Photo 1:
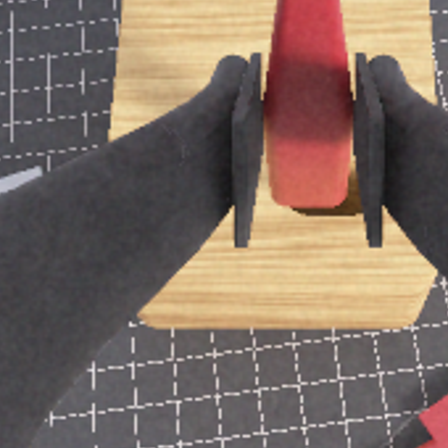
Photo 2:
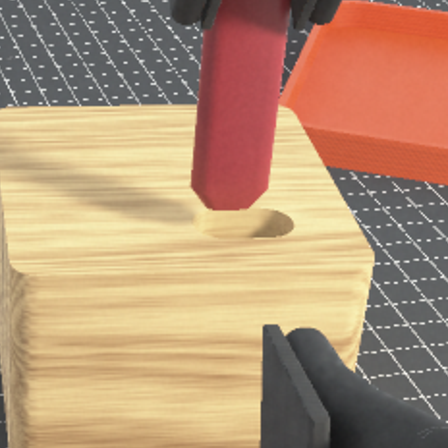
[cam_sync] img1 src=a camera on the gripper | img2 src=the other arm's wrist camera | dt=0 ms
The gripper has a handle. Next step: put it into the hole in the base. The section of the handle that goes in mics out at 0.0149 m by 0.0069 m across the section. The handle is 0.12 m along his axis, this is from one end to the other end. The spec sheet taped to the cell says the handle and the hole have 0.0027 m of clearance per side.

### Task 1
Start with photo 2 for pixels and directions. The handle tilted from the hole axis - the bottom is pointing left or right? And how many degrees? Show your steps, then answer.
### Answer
Bottom at (227, 204)
30 mm back along its center line: (242, 55)
If it were straight, that would be at (242, 54)
The difference has a component of 0.9 px right
At about 5.63 px/mm, that's 0.9 / 5.63 = 0.2 mm
Its rear end leans asin(0.2 / 30) = 0° that way
Final answer: 0 degrees
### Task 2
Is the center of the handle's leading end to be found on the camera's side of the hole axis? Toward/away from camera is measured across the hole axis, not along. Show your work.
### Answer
Photo 2: bottom at (227, 204), hole at (243, 222)
Photo 1: bottom at (308, 196), hole at (330, 187)
Let g be the gap along the axis, d the offset away from photo 2's camera, and s the offset to the right in photo 2
s ≈ -3.4 mm
In photo 2 it looks 3.1 mm out along the axis: 0.89 g + 0.46 d = 3.1
In photo 1 it looks -2.1 mm out along the axis: 0.35 g + 0.92 d - 0.17 s = -2.1
Solving: g = 6.2 mm, d = -5.3 mm
Final answer: yes
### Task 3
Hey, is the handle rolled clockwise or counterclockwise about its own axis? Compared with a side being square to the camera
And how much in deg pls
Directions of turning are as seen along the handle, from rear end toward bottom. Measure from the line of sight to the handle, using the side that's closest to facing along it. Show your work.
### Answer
Across its bottom, its midline runs from (204, 205) to (250, 204)
Square to the camera, that would run from (204, 202) to (250, 207)
So it's rolled about 14° counterclockwise
Final answer: counterclockwise, 14 degrees
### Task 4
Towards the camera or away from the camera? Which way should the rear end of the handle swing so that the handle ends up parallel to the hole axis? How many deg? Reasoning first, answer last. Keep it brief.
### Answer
Bottom at (227, 204)
30 mm back along its center line: (242, 55)
If it were straight, that would be at (242, 54)
The difference has a component of 1.3 px towards the camera
At about 2.06 px/mm, that's 1.3 / 2.06 = 0.6 mm
Its rear end leans asin(0.6 / 30) = 1° that way, so its bottom points away from the camera
Final answer: away, 1 degree
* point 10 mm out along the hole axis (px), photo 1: (331, 169)
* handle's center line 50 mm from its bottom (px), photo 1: (308, 89)
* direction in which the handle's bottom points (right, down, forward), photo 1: [0.00, 0.42, 0.91]
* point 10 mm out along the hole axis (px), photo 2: (248, 176)
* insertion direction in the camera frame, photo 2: [-0.05, 0.82, 0.57]
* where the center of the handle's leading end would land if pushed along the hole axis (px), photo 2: (224, 234)
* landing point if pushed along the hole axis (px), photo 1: (308, 207)
